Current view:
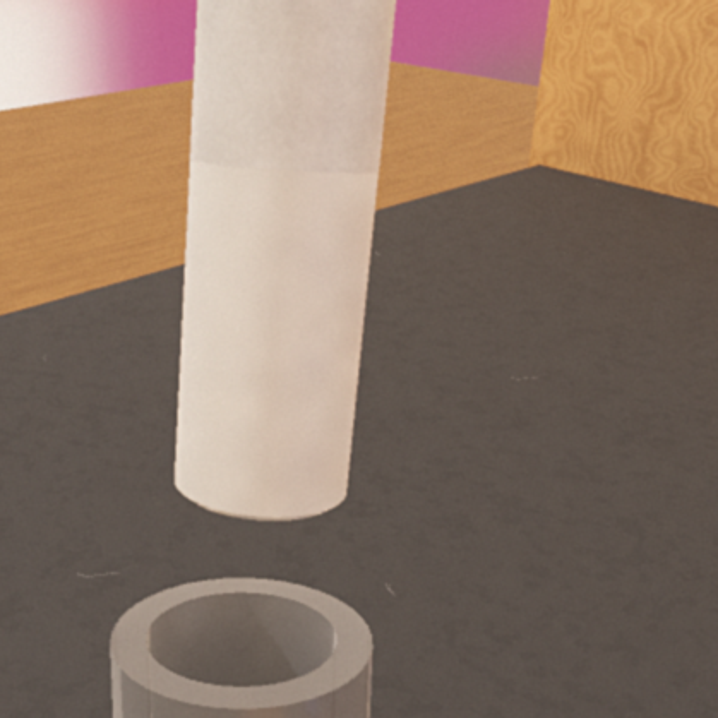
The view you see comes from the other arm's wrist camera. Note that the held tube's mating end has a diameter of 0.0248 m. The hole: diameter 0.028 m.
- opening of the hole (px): (241, 635)

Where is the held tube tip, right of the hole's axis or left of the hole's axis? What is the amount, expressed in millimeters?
2.7 mm right
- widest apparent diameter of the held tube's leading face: 153 px
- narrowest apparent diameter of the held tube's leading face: 55 px

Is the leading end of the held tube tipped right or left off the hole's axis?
left

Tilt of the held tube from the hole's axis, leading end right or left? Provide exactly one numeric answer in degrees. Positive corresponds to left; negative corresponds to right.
4
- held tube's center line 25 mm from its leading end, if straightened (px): (260, 320)
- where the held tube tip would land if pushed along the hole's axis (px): (259, 620)

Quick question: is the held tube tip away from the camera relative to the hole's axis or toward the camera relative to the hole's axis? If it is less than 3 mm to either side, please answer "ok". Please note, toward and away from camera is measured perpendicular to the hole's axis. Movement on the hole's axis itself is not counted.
away

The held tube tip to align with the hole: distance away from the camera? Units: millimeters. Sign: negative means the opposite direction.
-4.4
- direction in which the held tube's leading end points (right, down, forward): [-0.06, 0.96, 0.28]
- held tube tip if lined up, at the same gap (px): (241, 501)
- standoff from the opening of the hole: 21.0 mm
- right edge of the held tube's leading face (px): (336, 495)
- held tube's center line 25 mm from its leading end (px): (272, 321)
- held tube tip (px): (260, 490)
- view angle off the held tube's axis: 69°

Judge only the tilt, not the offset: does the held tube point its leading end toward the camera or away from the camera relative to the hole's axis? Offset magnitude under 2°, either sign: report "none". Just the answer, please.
none

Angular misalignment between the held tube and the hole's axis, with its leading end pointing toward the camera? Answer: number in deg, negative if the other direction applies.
0
